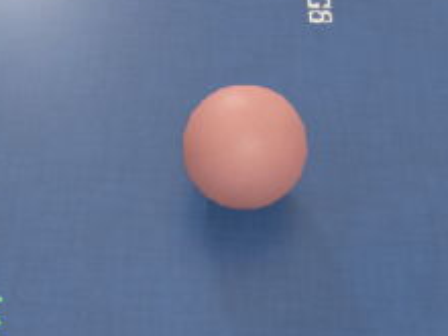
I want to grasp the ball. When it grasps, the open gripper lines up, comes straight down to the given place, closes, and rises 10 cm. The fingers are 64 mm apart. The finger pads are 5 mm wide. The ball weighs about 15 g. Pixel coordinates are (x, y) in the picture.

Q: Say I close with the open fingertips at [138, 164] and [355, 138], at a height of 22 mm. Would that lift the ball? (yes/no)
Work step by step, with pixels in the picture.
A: Way in: clear.
The fingers overlap it by 15 mm from their tips.
Width at the pads: 34 mm
Once gripped, the pads press on it about 15° from head-on.
Weight: about 15 g
Center of mass: [244, 147], 4 mm horizontally from the middle of where it's gripped
The pads can hold that.
Answer: yes
